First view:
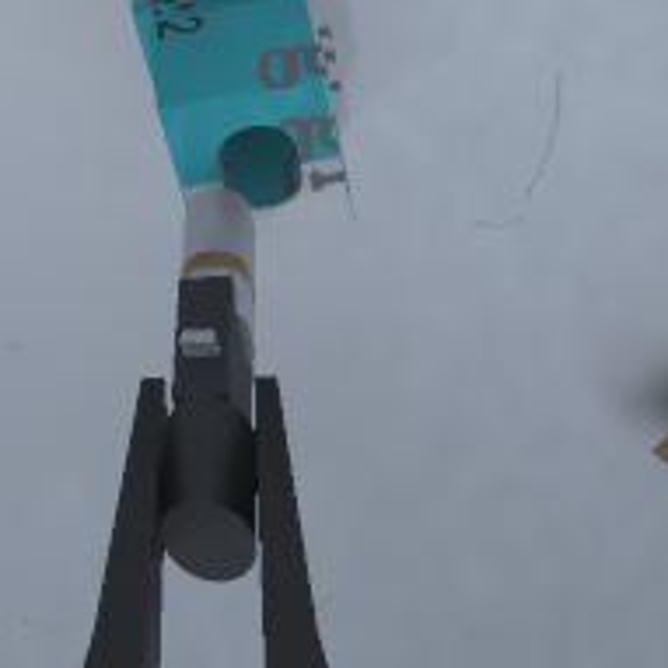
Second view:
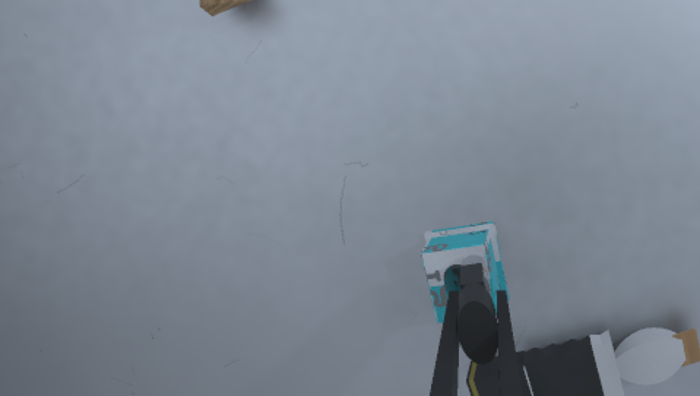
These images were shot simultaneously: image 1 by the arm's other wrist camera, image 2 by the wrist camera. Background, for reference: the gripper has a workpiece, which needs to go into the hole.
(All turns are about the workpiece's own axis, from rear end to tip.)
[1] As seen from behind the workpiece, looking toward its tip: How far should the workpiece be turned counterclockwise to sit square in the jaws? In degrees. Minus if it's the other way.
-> -7
